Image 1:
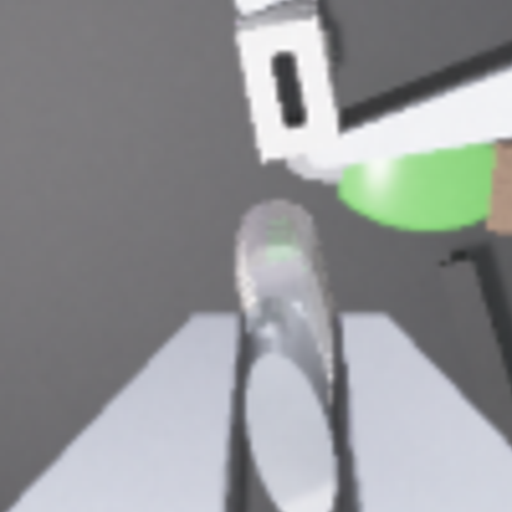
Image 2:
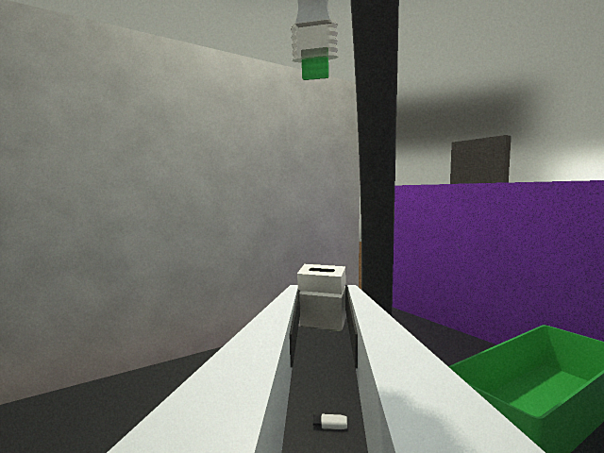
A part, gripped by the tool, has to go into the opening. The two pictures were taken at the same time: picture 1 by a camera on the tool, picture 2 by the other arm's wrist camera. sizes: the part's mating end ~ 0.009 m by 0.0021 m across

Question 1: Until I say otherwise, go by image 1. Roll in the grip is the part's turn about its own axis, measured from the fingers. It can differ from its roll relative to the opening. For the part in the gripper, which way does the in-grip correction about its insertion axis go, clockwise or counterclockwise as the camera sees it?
clockwise
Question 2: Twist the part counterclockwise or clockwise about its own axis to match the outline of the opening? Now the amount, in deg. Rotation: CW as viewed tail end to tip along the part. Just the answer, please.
clockwise, 3°
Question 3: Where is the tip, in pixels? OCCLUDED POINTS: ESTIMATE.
(289, 262)
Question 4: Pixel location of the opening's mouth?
(289, 90)
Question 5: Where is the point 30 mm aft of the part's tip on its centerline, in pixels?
(290, 390)
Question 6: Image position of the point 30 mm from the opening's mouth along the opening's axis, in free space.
(289, 150)
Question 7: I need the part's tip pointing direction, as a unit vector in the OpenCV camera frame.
[0.07, -0.18, 0.98]
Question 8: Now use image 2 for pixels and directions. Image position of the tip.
(315, 78)
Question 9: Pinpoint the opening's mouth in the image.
(321, 269)
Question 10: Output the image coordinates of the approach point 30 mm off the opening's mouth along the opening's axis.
(319, 194)
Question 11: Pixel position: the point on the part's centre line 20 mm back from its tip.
(313, 12)
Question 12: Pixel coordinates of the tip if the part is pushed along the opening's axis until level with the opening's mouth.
(321, 270)
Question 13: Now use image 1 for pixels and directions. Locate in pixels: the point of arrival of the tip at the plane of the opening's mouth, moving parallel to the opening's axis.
(289, 89)
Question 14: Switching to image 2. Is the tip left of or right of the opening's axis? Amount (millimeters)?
right, 0.1 mm
